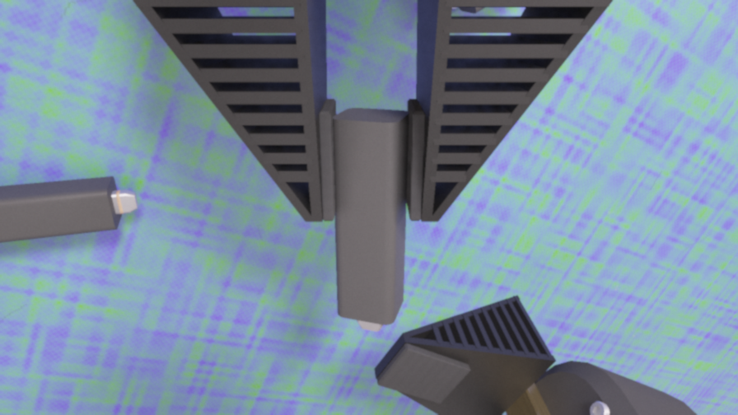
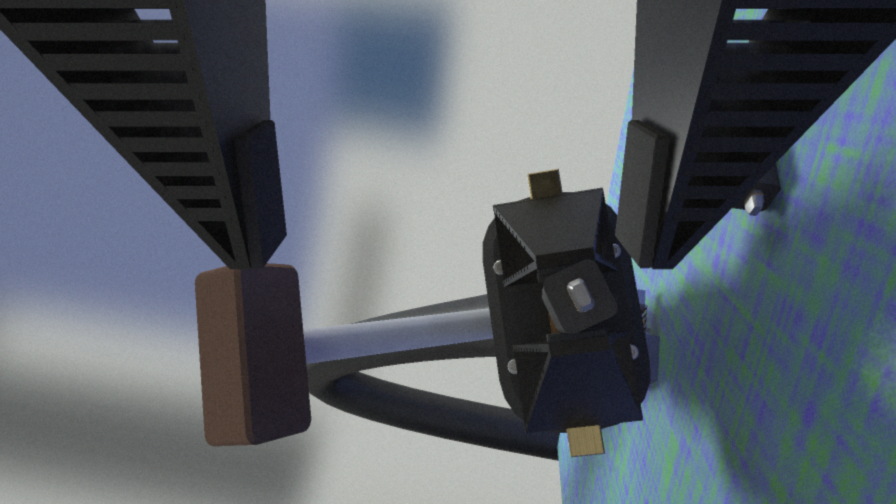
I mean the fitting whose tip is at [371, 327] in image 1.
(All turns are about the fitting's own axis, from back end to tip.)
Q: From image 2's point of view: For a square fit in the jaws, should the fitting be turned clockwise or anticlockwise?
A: Clockwise
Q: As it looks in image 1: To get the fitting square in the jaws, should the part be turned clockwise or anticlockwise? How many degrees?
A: 17° anticlockwise
